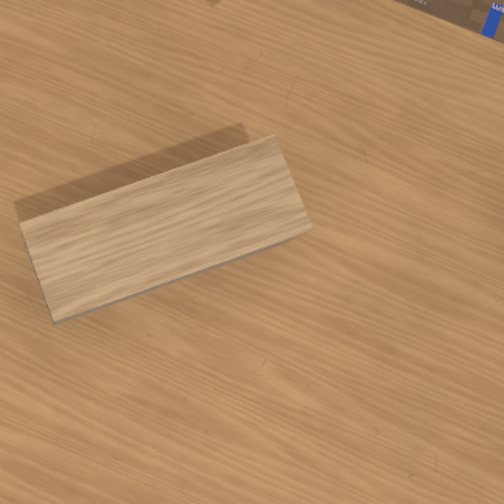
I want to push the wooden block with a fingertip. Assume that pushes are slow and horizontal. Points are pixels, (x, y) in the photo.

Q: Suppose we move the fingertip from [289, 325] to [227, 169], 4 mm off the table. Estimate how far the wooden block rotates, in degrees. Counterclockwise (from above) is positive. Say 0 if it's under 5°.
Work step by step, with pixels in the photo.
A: In the photo, it goes mostly up.
The center of mass is at [158, 234]. Projected to the push's height, it's at [153, 240].
The push's line passes right of the center of mass.
Pushing up, right of the center of mass, turns it counterclockwise.
Answer: 47
